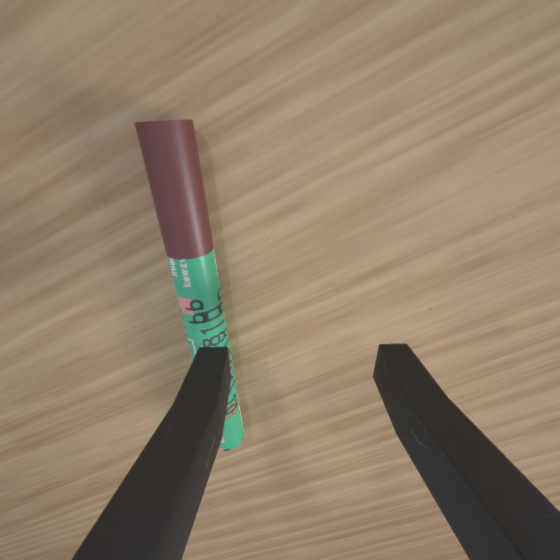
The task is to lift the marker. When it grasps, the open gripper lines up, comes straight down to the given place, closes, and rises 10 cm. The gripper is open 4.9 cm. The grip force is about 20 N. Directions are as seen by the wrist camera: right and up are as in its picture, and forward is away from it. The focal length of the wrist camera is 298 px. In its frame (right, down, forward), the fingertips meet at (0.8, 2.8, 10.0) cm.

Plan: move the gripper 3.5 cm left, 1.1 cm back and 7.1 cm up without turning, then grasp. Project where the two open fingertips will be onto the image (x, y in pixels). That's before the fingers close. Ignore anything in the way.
(103, 134) and (269, 134)

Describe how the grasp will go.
It's held firmly, and lifts cleanly.

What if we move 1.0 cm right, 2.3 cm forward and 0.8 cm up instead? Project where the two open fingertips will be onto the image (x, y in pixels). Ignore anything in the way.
(263, 328) and (381, 327)

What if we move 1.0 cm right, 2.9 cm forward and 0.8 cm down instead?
(264, 362) and (377, 360)
